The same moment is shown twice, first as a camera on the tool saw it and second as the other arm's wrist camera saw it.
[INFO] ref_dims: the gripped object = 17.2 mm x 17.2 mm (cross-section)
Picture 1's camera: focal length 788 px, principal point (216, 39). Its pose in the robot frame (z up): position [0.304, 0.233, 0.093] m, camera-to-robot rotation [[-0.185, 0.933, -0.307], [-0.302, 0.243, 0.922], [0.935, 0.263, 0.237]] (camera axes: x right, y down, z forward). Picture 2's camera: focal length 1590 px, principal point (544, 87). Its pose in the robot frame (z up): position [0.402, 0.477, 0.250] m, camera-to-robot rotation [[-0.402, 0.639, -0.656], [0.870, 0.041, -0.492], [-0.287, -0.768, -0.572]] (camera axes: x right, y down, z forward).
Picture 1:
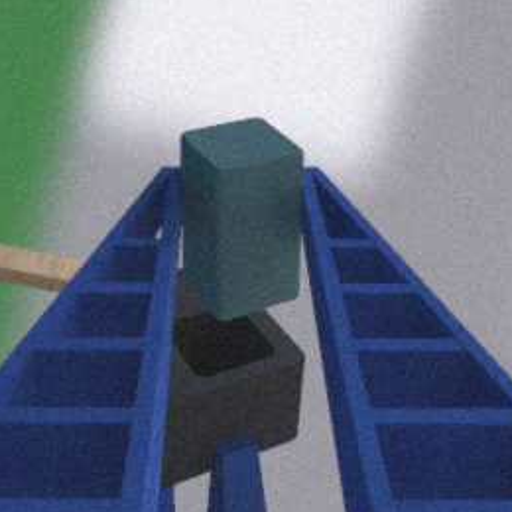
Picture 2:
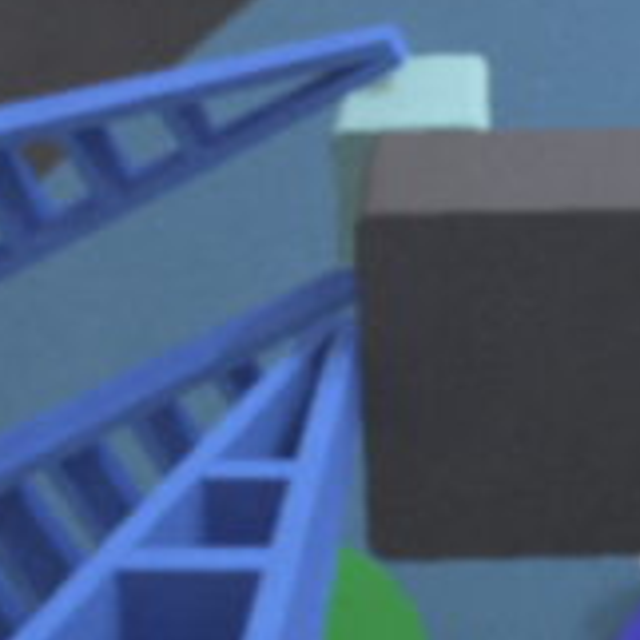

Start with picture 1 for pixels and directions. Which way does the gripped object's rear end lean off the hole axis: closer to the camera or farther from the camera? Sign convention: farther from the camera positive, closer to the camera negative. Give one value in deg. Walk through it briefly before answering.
Tip at (239, 284)
20 mm back along its center line: (240, 189)
If it were straight, that would be at (246, 188)
The difference has a component of 1.5 px closer to the camera
At about 2.61 px/mm, that's 1.5 / 2.61 = 0.6 mm
Its rear end leans asin(0.6 / 20) = 2° that way, so its tip points farther from the camera
Answer: -2
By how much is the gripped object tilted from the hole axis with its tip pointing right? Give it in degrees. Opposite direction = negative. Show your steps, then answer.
Tip at (239, 284)
20 mm back along its center line: (240, 189)
If it were straight, that would be at (246, 188)
The difference has a component of 5.8 px left
At about 5.58 px/mm, that's 5.8 / 5.58 = 1.0 mm
Its rear end leans asin(1.0 / 20) = 3° that way, so its tip points right
Answer: 3
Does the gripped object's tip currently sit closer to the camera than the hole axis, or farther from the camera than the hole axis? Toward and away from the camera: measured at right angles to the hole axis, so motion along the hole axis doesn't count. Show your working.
Picture 1: tip at (239, 284), hole at (218, 338)
Picture 2: tip at (412, 199), hole at (499, 260)
Let g be the gap along the axis, d the offset away from picture 1's camera, and s the offset to the right in picture 1
s ≈ 3.5 mm
In picture 1 it looks 9.6 mm out along the axis: 0.79 g + 0.61 d - 0.01 s = 9.6
In picture 2 it looks -9.4 mm across the axis (right is positive): 0.87 d - 0.48 s = -9.4
Solving: g = 19.0 mm, d = -8.9 mm
Answer: closer
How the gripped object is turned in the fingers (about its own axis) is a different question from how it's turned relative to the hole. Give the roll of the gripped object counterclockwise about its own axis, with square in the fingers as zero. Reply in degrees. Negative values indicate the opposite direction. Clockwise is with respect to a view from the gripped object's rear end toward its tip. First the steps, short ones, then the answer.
Across its tip, its midline runs from (199, 296) to (277, 273)
Square in the fingers, that would run from (196, 284) to (283, 284)
So it's rolled about 26° counterclockwise
Answer: 26
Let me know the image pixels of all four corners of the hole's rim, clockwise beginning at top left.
(160, 323), (236, 303), (279, 354), (198, 379)
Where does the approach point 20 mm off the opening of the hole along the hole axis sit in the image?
(223, 252)
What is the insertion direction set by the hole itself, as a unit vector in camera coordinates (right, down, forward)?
[-0.05, 0.96, 0.29]
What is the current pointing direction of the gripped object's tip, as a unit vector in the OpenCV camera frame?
[0.00, 0.95, 0.31]
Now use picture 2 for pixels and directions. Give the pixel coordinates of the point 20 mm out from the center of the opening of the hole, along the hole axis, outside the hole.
(497, 182)
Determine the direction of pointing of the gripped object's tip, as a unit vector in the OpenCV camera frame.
[0.04, 0.27, -0.96]
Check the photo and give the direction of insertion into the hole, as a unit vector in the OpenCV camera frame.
[0.04, 0.33, -0.94]
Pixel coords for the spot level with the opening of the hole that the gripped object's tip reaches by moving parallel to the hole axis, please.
(405, 275)
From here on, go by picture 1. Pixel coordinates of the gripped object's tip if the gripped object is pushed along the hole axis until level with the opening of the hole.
(234, 369)
